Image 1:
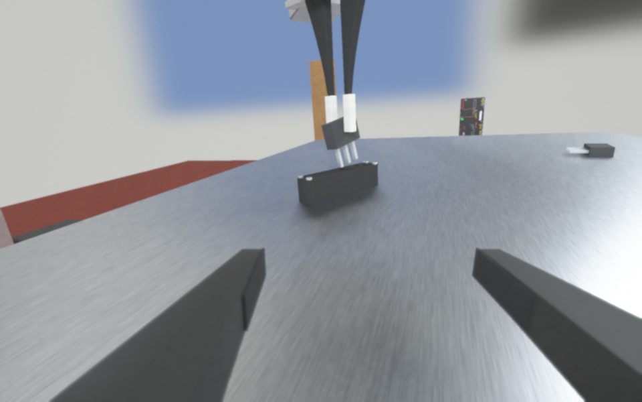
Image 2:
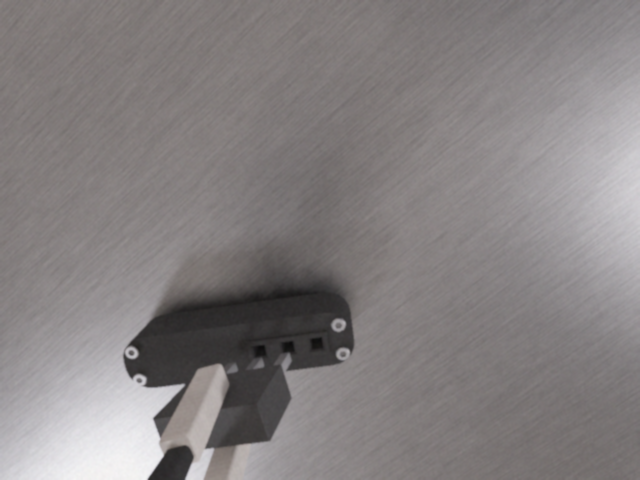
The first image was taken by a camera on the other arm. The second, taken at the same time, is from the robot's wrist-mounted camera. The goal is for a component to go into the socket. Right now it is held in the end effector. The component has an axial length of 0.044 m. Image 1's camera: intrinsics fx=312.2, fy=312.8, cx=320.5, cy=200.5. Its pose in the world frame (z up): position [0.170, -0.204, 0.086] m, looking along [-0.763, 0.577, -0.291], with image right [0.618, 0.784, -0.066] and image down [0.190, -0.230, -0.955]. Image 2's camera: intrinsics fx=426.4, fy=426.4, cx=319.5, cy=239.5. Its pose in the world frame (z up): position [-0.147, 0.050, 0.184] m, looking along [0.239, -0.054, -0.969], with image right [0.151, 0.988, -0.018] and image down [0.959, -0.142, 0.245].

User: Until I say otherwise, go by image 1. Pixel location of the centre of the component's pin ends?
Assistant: (348, 162)

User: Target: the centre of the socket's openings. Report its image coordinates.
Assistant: (355, 165)

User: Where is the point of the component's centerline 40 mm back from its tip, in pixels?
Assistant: (339, 123)

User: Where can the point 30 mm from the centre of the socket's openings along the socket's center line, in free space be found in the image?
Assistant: (354, 136)

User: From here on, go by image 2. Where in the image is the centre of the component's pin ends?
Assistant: (259, 362)

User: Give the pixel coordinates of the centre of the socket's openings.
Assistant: (287, 347)

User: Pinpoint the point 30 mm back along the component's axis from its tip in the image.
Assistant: (228, 404)

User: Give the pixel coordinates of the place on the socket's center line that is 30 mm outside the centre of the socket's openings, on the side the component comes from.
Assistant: (280, 390)

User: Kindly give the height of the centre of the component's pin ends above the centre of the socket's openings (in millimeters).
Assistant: 5 mm

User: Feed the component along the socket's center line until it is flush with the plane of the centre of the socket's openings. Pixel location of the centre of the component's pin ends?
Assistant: (260, 355)

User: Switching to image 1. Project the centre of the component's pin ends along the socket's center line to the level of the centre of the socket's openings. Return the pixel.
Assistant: (348, 167)

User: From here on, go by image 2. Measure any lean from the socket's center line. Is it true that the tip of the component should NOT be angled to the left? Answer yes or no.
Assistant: no

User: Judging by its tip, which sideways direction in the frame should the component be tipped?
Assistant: Left

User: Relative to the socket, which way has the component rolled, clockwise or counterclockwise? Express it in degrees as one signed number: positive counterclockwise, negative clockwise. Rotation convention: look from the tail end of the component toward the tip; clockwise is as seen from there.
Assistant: 7.9

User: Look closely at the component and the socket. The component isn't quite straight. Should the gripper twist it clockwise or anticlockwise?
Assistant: clockwise

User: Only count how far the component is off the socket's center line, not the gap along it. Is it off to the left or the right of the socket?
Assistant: left

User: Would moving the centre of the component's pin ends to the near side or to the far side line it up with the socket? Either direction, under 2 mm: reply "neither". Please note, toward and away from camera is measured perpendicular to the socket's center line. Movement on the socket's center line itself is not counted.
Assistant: Near side

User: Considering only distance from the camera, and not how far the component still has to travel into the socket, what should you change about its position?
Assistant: Move it closer to the camera
